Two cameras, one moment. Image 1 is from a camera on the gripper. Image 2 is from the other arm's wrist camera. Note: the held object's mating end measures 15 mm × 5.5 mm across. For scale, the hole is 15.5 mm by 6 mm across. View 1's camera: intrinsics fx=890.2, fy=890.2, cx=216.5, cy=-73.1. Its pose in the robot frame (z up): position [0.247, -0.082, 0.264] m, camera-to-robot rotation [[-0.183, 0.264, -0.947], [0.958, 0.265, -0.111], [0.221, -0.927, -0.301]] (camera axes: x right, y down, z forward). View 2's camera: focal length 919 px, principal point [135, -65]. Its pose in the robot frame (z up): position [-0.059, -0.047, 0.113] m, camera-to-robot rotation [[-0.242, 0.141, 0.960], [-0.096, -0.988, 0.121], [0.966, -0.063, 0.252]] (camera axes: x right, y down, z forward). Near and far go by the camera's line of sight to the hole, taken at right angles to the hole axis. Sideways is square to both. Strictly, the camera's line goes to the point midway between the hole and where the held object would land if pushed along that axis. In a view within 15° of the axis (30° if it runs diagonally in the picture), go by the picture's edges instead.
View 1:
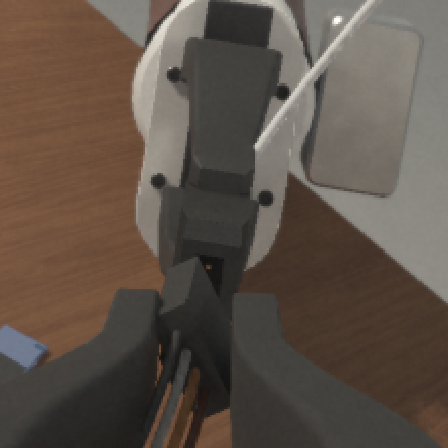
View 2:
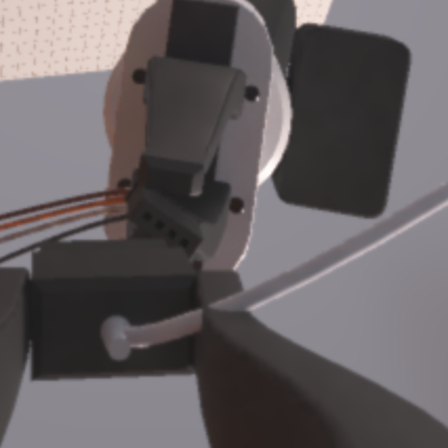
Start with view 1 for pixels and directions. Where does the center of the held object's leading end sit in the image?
[202, 302]

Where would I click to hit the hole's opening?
[204, 291]

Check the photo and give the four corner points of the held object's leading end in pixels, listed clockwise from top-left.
[168, 268], [198, 254], [237, 336], [207, 349]

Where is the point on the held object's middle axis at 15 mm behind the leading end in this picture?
[193, 349]

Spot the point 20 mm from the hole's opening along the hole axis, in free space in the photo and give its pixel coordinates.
[198, 356]

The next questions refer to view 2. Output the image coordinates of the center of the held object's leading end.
[165, 229]

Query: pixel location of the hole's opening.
[102, 273]

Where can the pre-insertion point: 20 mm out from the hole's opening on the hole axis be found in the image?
[93, 238]

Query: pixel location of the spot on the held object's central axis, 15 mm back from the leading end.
[162, 212]

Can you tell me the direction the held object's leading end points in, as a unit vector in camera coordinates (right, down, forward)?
[0.01, -0.07, -1.00]

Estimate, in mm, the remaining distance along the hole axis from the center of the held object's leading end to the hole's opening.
27.4 mm

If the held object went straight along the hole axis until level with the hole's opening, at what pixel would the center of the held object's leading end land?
[189, 277]

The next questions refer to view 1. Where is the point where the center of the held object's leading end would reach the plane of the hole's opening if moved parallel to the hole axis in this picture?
[211, 221]

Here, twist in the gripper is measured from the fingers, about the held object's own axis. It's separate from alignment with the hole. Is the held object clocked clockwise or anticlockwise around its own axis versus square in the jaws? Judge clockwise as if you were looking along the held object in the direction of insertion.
Anticlockwise

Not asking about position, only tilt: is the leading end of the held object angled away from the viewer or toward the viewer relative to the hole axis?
Away

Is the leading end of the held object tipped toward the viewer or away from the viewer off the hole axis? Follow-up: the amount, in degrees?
Away, 6 degrees

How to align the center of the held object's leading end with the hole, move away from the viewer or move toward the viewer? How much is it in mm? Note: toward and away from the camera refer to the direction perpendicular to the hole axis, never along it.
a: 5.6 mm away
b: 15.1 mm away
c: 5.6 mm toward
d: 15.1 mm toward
b

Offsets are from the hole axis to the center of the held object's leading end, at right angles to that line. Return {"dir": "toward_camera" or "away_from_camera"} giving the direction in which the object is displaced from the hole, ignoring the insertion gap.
{"dir": "toward_camera"}

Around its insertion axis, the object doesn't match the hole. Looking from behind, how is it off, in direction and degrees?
Counter-clockwise by 35°

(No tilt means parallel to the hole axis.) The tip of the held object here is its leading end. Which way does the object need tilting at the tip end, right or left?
Left
